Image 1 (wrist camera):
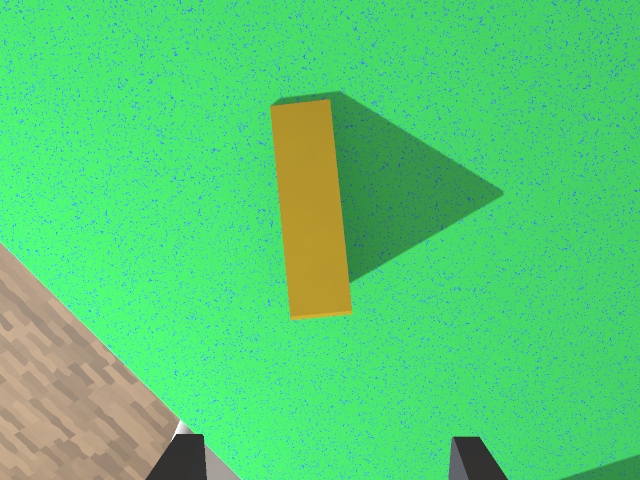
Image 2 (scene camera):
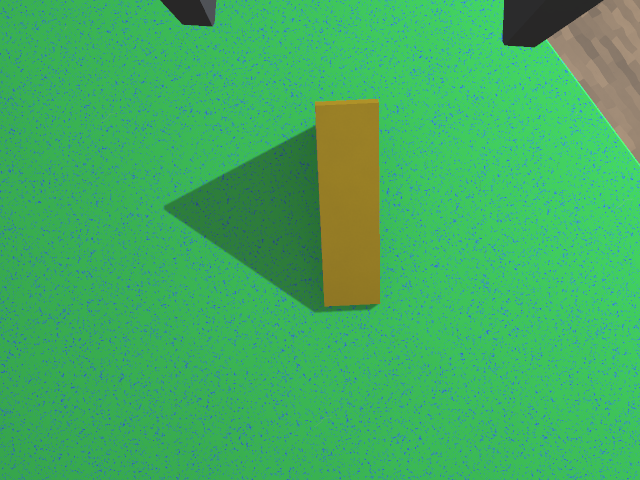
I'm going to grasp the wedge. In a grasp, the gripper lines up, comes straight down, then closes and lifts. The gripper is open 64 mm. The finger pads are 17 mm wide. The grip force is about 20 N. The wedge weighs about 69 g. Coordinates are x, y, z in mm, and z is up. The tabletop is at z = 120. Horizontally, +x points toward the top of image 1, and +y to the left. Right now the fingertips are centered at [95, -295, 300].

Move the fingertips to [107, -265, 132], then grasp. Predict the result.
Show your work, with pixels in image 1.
Open fingertips: [214, 235] and [332, 235]
Their height above the table: 12 mm
Way in: a finger hits the wedge at [342, 259].
Answer: A finger hits the wedge on the way in.

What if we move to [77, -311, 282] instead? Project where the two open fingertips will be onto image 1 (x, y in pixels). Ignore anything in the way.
[274, 469] and [486, 471]

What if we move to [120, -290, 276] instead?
[202, 331] and [422, 332]

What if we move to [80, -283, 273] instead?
[190, 441] and [392, 443]

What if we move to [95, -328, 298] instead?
[332, 453] and [574, 455]
